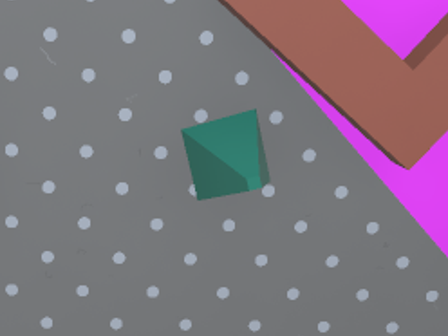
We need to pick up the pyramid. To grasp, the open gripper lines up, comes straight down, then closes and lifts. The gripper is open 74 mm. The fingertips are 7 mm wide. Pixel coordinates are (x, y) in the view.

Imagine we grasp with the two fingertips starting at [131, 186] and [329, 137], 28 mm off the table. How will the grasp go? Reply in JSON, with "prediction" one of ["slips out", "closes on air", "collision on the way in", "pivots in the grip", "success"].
{"prediction": "success"}
